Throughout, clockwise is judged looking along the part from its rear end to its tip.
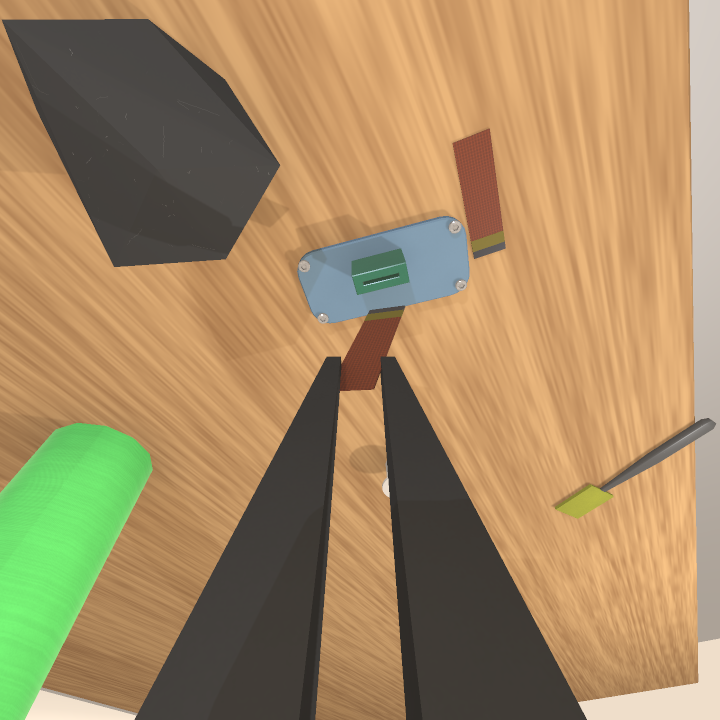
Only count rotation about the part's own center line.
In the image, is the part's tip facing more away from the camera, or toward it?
away

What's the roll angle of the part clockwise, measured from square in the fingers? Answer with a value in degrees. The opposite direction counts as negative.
-16.5

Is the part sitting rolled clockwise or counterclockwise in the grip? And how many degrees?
counterclockwise, 16.5 degrees
